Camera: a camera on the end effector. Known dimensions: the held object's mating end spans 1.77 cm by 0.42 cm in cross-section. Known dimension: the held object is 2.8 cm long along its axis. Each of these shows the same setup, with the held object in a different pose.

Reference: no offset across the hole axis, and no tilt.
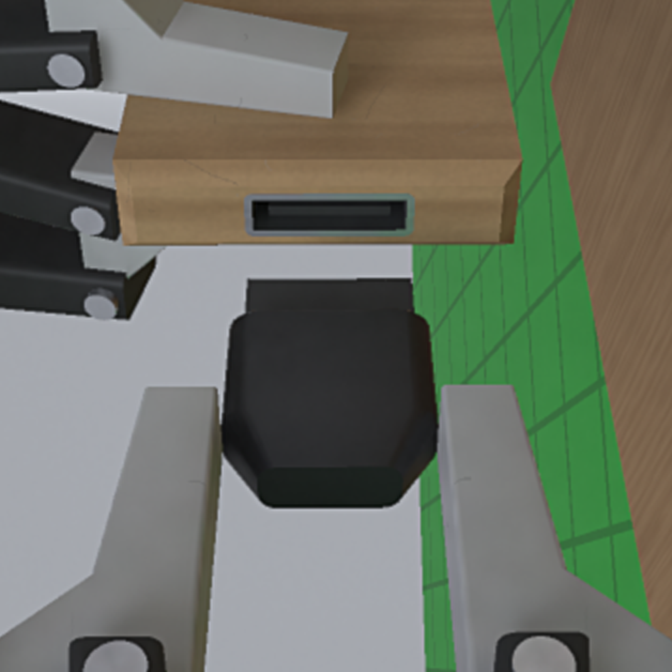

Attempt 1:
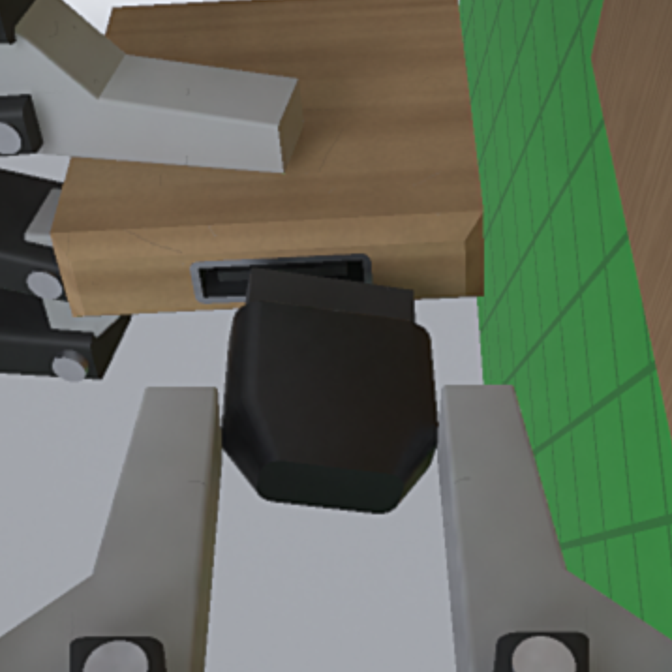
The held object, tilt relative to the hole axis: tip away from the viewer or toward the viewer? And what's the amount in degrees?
away, 1.8 degrees
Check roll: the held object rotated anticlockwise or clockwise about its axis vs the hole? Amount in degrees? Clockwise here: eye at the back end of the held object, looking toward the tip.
clockwise, 15.1 degrees
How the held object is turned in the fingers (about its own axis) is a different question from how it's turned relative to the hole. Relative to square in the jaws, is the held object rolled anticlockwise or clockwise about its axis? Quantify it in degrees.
clockwise, 10.8 degrees
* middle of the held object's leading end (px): (329, 291)
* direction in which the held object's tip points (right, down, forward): [-0.02, -0.60, 0.80]

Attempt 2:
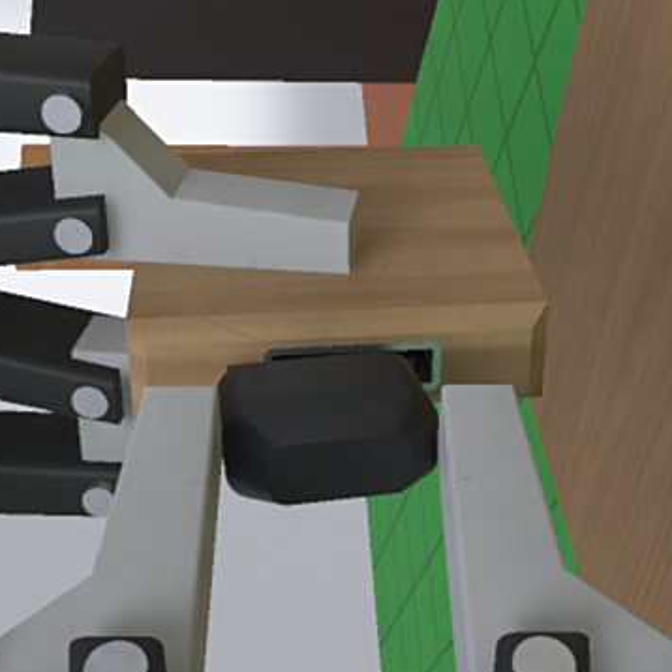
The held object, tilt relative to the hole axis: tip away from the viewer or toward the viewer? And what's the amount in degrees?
away, 12.7 degrees
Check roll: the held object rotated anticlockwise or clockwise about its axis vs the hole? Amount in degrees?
anticlockwise, 1.6 degrees
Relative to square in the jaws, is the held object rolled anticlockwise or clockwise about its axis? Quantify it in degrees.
anticlockwise, 3.3 degrees
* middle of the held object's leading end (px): (307, 374)
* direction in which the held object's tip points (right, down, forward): [-0.15, -0.19, 0.97]

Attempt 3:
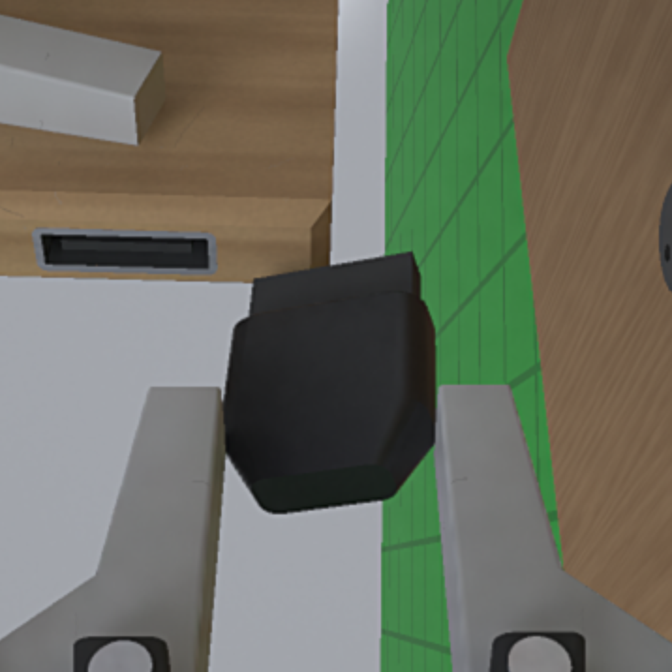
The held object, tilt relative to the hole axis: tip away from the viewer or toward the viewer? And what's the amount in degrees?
toward, 3.0 degrees
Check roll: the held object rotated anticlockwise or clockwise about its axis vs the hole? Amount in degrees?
anticlockwise, 17.4 degrees
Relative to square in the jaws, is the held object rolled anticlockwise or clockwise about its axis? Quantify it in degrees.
anticlockwise, 16.3 degrees
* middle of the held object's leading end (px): (337, 276)
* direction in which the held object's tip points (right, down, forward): [0.03, -0.68, 0.74]

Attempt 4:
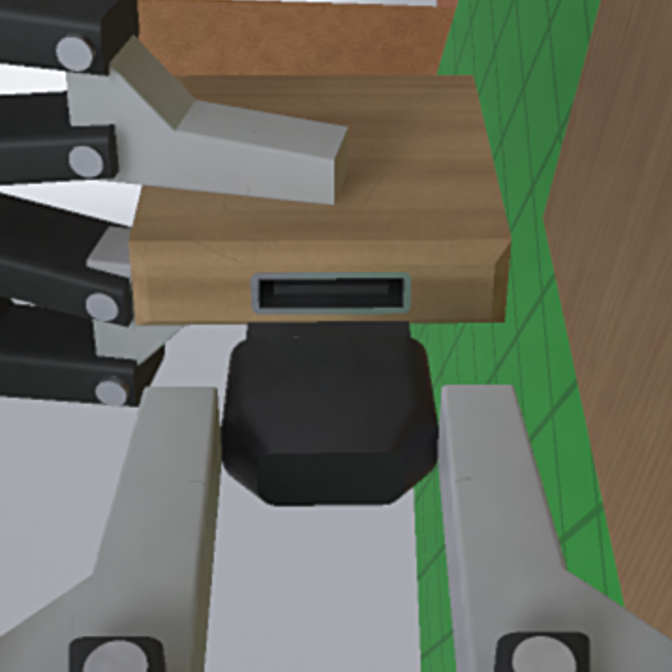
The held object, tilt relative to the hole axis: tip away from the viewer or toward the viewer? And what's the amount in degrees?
away, 8.2 degrees
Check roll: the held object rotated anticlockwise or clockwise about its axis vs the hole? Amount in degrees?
0.0 degrees
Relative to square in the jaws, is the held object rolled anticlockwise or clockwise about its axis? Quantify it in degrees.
anticlockwise, 0.1 degrees
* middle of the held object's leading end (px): (328, 337)
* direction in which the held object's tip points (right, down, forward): [-0.03, -0.38, 0.93]

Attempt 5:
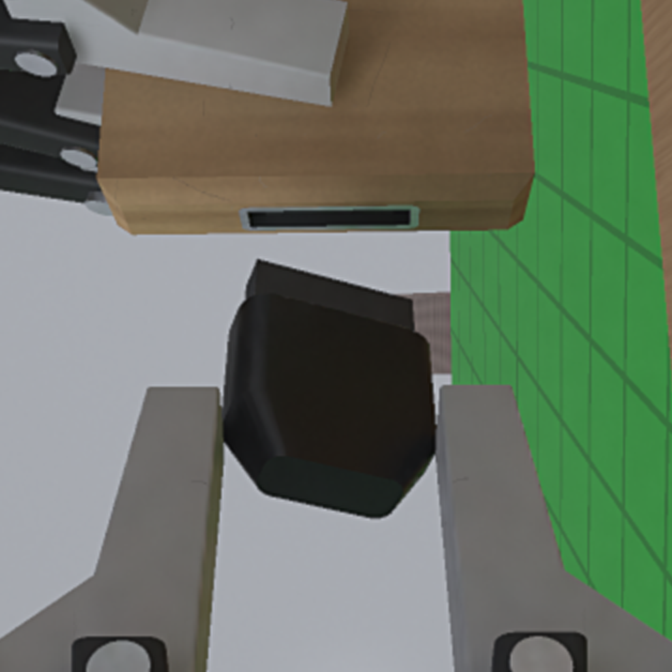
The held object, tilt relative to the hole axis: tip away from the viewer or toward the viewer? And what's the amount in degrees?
away, 28.4 degrees
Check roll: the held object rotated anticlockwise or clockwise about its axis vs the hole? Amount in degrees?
clockwise, 20.9 degrees
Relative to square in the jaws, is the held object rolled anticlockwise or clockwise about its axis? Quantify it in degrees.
clockwise, 19.2 degrees
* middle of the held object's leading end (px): (329, 291)
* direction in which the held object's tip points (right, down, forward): [-0.02, -0.60, 0.80]

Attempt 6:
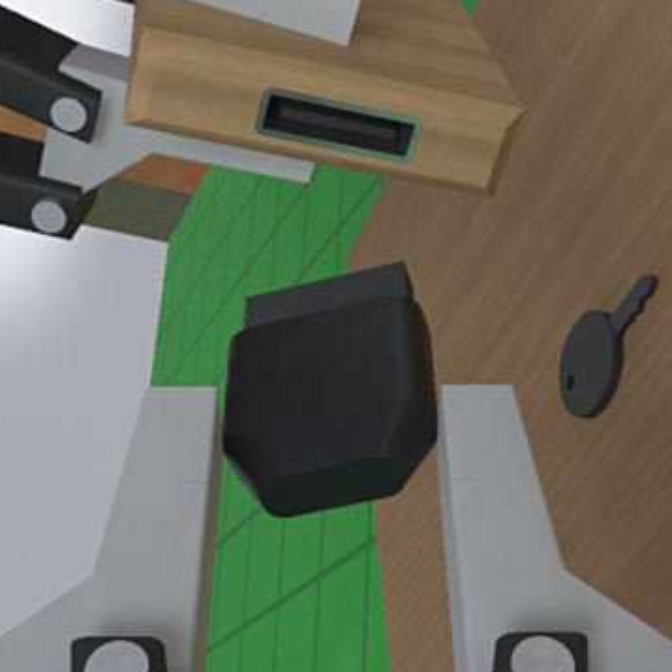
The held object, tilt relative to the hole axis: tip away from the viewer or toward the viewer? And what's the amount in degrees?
toward, 9.0 degrees
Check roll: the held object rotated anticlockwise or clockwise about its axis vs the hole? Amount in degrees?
anticlockwise, 32.2 degrees
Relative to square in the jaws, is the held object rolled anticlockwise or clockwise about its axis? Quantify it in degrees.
anticlockwise, 16.7 degrees
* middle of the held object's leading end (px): (329, 291)
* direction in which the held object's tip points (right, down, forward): [-0.02, -0.60, 0.80]

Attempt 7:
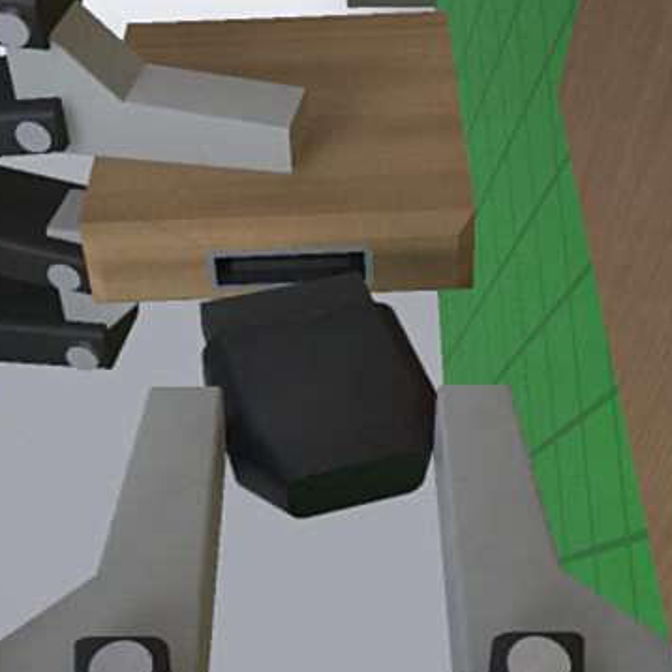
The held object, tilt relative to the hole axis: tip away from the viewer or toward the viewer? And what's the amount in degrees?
away, 1.9 degrees
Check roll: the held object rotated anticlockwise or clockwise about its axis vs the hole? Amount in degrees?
clockwise, 2.6 degrees
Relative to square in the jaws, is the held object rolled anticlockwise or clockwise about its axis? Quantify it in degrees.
anticlockwise, 0.2 degrees
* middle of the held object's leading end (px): (280, 300)
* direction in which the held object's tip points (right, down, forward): [-0.30, -0.56, 0.77]
